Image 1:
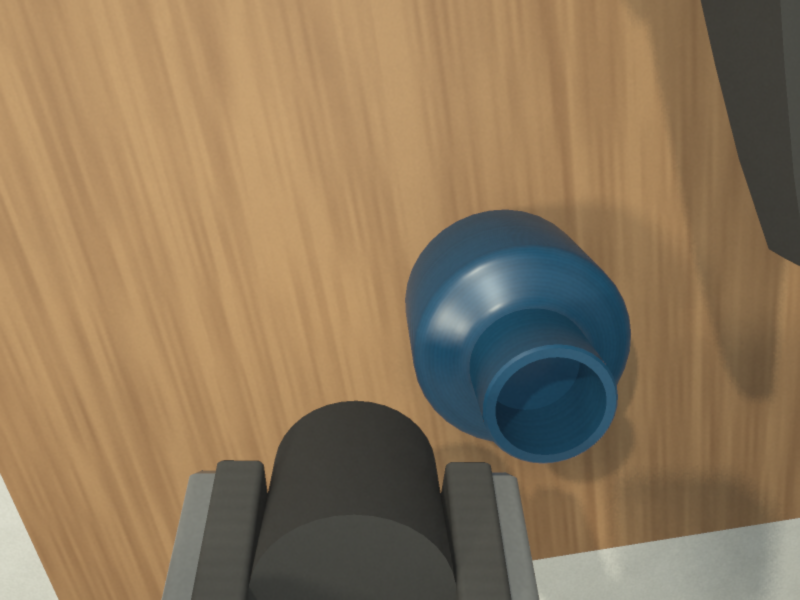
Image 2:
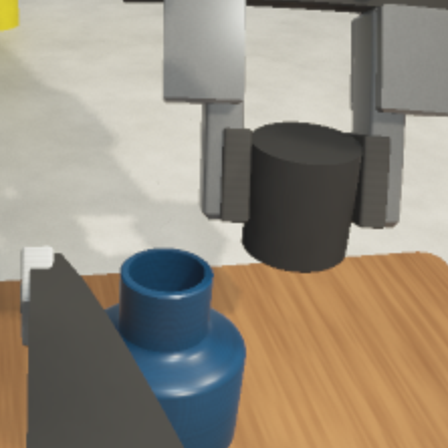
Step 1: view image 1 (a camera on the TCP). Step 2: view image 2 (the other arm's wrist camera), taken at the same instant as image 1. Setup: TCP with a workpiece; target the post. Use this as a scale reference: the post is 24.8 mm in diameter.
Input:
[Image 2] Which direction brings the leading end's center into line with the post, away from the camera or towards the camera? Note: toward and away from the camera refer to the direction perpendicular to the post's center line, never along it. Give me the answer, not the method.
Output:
towards
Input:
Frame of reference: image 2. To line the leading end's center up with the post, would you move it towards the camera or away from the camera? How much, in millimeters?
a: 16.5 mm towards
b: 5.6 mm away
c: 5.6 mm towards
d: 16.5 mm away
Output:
a
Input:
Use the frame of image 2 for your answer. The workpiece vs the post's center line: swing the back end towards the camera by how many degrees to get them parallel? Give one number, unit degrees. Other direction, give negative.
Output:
0
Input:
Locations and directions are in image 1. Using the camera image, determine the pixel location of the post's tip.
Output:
(551, 407)
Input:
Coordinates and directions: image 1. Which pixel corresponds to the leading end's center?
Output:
(355, 470)
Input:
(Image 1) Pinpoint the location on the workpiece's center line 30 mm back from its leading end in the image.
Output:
(353, 594)
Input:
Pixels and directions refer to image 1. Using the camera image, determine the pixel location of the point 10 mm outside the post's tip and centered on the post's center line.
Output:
(566, 437)
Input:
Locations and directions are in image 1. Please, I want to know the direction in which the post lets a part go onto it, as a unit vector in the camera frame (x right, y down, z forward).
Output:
[-0.04, -0.38, 0.93]
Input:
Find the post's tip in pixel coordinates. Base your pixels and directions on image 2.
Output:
(166, 270)
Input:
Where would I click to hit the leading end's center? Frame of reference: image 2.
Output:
(293, 245)
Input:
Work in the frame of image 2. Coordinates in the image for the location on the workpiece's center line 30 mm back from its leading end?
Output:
(306, 144)
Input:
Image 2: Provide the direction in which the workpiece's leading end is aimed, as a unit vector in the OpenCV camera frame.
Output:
[0.04, 0.86, 0.52]
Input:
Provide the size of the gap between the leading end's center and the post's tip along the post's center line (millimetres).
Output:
2.1 mm
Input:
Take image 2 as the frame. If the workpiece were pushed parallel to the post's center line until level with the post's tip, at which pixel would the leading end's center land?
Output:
(293, 251)
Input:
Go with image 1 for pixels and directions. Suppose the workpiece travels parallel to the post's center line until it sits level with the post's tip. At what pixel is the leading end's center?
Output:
(355, 463)
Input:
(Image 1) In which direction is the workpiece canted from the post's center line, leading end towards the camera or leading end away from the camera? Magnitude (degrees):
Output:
0 deg
